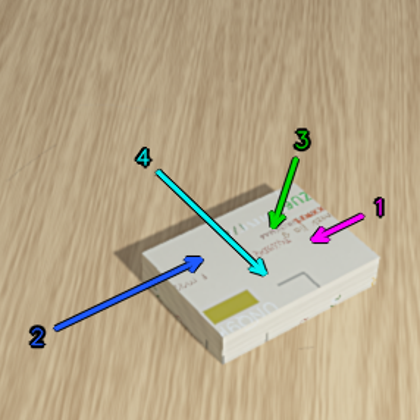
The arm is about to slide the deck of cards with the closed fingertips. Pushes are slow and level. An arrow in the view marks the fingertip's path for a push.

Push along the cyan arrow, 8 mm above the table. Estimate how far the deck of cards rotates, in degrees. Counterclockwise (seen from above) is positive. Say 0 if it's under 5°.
0
